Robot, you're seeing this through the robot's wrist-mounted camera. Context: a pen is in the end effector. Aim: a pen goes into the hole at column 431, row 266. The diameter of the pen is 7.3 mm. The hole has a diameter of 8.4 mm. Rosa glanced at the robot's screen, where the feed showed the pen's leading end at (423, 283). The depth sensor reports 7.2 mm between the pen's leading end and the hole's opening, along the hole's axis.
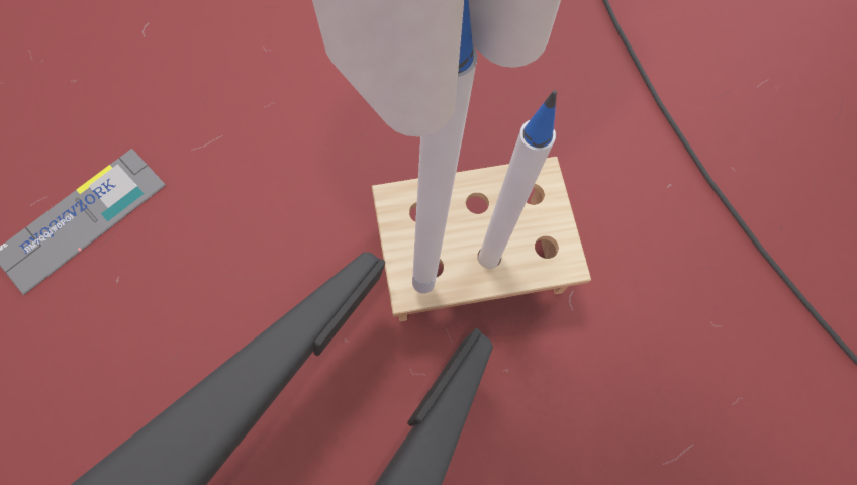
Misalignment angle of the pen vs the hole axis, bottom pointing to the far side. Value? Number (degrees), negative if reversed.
-1
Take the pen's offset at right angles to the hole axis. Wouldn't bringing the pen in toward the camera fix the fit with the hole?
No
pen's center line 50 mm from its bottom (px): (430, 226)
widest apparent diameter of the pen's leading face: 16 px
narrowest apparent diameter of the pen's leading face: 16 px
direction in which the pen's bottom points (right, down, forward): [-0.04, 0.34, 0.94]
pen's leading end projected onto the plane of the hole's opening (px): (423, 288)
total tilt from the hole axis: 2 degrees
